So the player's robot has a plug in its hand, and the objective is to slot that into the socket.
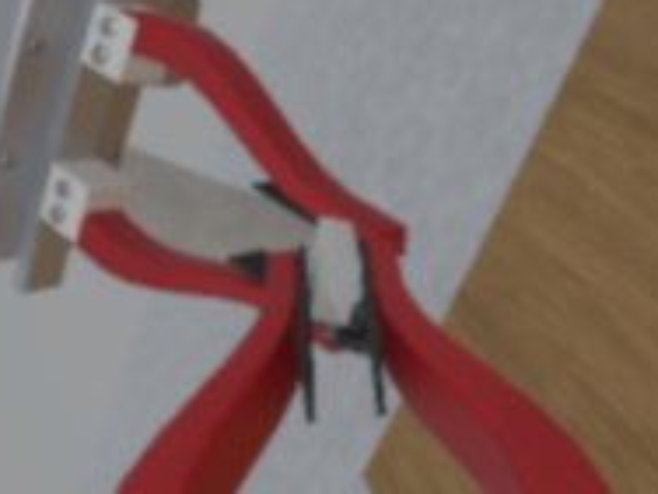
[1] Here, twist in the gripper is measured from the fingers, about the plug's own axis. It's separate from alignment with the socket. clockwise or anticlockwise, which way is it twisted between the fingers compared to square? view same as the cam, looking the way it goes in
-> clockwise
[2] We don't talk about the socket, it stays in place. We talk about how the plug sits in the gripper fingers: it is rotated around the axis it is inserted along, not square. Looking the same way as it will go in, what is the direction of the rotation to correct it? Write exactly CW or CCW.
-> CCW
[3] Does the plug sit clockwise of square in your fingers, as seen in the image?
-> Yes
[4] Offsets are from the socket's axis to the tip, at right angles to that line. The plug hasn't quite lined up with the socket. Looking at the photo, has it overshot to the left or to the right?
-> It has overshot to the left.
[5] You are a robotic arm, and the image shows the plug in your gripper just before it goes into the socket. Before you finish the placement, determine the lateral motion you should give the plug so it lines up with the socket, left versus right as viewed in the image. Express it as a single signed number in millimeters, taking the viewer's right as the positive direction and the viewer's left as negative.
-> +4 mm
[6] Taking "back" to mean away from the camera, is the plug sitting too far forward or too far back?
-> too far forward
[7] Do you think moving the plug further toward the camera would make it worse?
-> Yes
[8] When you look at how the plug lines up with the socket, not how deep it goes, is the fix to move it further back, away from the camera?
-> Yes
